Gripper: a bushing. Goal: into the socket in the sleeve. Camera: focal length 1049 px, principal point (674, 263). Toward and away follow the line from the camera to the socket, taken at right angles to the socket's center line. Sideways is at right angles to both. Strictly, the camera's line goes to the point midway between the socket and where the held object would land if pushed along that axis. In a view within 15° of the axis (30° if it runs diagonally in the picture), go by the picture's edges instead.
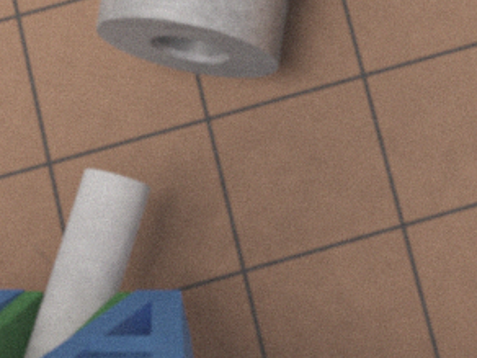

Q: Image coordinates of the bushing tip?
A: (118, 178)
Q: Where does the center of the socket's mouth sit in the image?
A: (190, 49)
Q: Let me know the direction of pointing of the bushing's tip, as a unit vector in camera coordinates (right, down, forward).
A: [0.22, -0.96, 0.15]
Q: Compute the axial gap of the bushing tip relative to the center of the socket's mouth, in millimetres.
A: 15.7 mm
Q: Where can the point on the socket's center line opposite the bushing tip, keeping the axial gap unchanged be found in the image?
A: (168, 184)
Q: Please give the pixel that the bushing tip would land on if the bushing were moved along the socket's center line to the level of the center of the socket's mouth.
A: (141, 43)
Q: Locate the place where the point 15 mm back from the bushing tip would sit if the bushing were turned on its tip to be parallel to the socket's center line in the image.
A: (95, 313)
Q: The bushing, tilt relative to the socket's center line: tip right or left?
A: Right
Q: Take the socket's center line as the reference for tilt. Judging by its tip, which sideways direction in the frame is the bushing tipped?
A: Right
